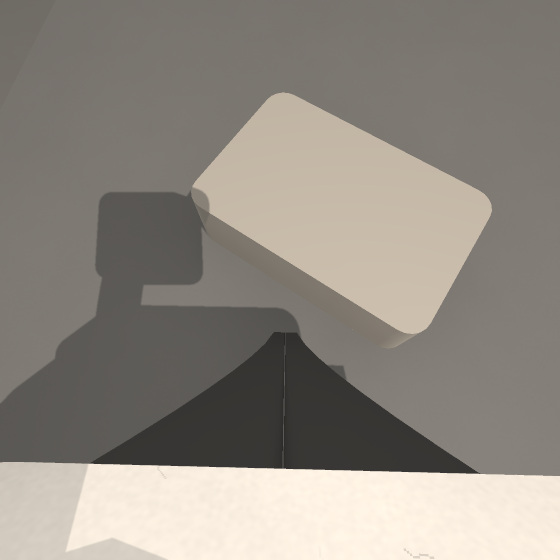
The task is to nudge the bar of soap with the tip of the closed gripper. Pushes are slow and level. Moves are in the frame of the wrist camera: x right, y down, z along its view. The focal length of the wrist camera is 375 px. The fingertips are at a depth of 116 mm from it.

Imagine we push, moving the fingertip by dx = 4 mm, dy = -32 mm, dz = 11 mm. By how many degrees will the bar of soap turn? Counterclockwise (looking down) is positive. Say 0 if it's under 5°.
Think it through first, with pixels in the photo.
The push goes from (285, 337) to (295, 237).
In the photo, it goes mostly up.
The center of mass is at (334, 217). Projected to the push's height, it's at (336, 210).
The push's line passes left of the center of mass.
Pushing up, left of the center of mass, turns it clockwise.
Answer: -10

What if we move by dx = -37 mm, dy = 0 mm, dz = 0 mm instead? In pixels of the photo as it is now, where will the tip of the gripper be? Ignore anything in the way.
(164, 337)
